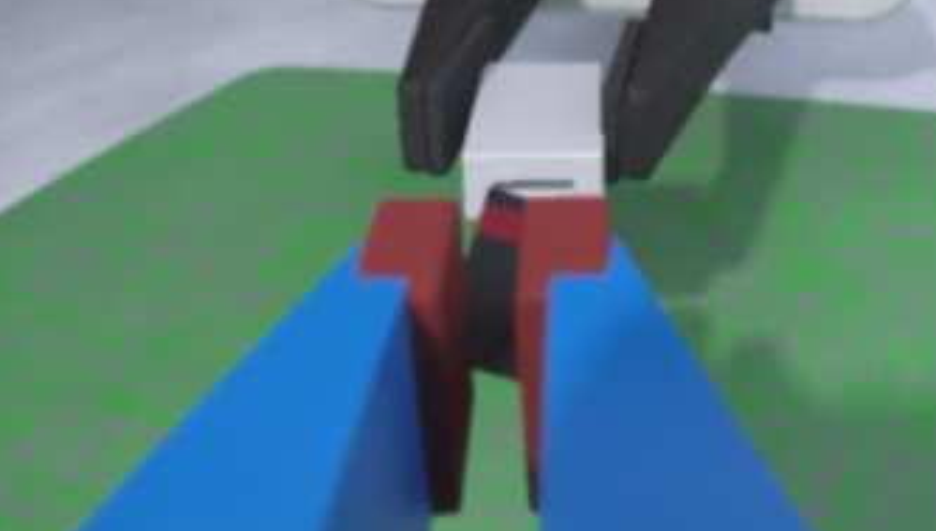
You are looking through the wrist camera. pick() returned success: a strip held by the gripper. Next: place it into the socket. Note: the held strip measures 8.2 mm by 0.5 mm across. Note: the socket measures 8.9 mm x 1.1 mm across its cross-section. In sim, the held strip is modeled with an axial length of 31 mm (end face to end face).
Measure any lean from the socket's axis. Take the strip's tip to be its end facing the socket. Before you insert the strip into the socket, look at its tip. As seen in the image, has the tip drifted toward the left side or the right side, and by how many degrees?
The right side, 3 degrees
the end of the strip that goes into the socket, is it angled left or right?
right
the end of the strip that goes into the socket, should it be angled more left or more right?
left
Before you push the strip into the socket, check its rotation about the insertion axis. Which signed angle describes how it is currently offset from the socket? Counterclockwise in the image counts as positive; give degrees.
-18°
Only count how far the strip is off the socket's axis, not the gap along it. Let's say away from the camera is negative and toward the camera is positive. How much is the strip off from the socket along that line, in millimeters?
+5.2 mm
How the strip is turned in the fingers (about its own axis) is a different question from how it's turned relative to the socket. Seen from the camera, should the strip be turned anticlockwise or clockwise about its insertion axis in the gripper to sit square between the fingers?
Anticlockwise
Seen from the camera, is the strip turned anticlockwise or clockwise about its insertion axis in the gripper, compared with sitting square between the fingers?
Clockwise
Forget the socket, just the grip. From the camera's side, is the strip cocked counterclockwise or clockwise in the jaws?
clockwise
